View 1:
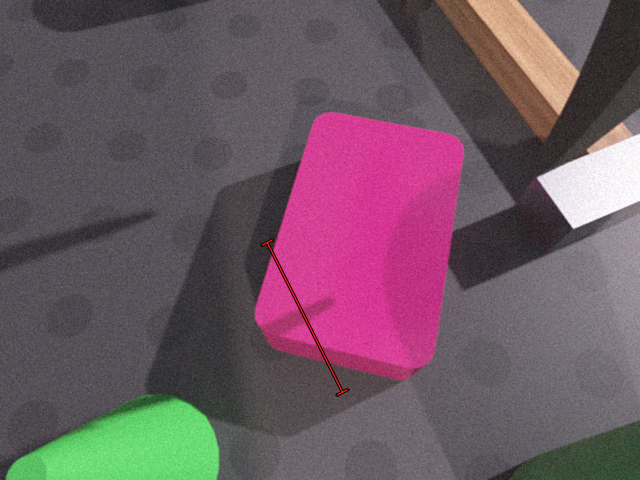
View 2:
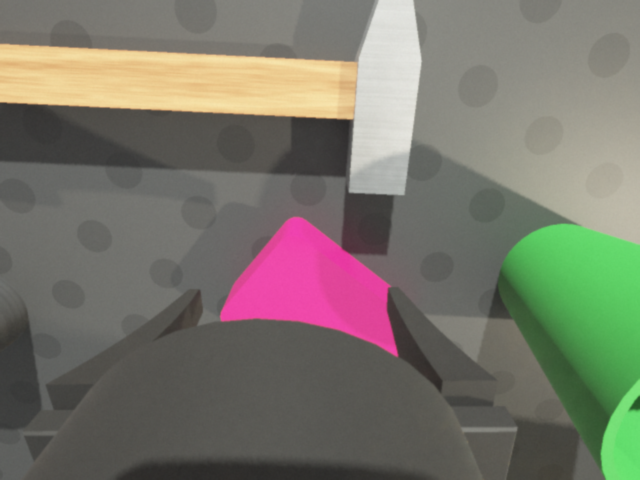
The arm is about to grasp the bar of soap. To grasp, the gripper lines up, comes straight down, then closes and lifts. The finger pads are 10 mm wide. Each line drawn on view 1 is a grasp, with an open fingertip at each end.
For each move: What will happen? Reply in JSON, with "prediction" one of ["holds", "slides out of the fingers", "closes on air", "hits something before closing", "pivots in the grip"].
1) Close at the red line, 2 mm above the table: {"prediction": "slides out of the fingers"}
